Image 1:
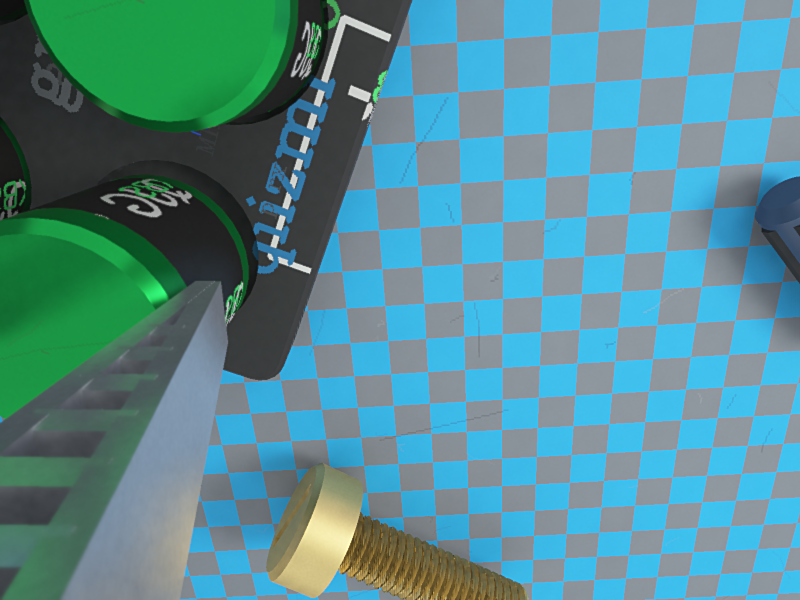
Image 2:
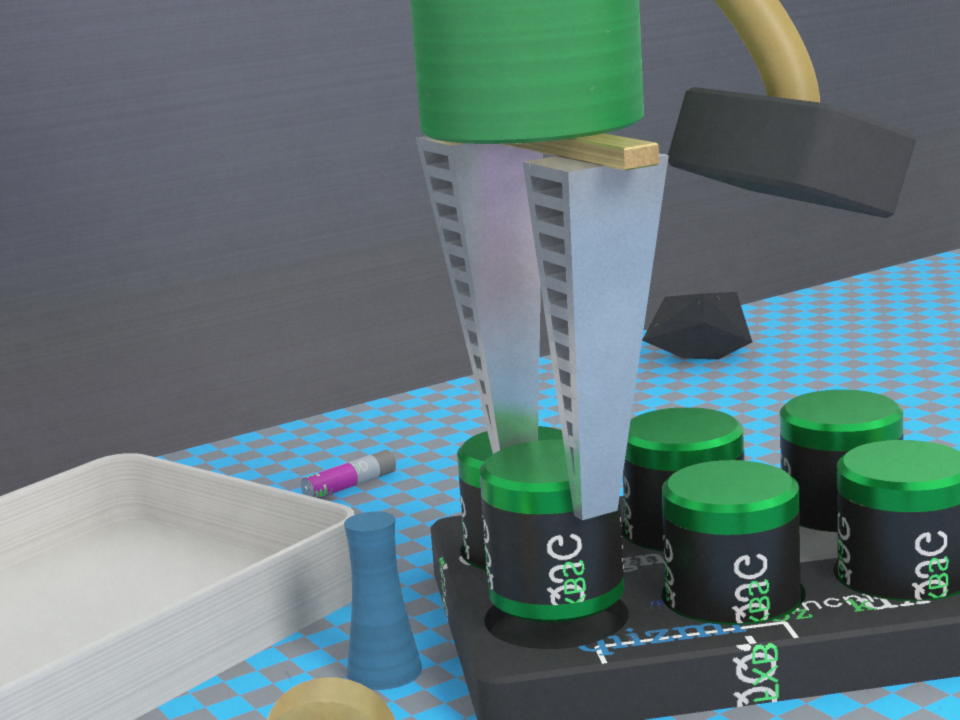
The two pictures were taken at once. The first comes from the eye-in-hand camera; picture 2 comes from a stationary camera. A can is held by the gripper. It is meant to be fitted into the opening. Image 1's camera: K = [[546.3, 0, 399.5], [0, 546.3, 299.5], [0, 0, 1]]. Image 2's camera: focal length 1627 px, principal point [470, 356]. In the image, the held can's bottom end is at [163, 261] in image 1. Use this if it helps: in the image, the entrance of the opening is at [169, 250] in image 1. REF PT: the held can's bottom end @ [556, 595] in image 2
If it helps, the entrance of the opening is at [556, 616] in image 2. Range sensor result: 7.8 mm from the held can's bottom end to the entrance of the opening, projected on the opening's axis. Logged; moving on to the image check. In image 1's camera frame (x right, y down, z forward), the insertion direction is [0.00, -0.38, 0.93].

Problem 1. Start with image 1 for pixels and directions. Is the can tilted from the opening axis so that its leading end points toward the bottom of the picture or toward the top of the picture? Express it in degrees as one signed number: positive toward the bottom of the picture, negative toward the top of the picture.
0
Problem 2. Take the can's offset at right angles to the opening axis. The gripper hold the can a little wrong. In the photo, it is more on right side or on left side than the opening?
Right side
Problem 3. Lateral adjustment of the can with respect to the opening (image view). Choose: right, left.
Left
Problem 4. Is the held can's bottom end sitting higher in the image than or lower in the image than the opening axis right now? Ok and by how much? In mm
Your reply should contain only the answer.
lower, 0.2 mm
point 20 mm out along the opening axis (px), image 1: [134, 277]
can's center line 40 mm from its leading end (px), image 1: [72, 331]
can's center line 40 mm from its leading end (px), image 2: [549, 477]
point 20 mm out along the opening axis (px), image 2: [552, 558]
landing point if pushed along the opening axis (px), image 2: [558, 617]
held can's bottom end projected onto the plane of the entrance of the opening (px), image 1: [175, 251]
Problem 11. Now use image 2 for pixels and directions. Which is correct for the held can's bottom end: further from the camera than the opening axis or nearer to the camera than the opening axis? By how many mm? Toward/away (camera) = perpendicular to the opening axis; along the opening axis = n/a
nearer, 1.4 mm
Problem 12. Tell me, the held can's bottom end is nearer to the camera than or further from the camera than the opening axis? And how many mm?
nearer, 1.4 mm
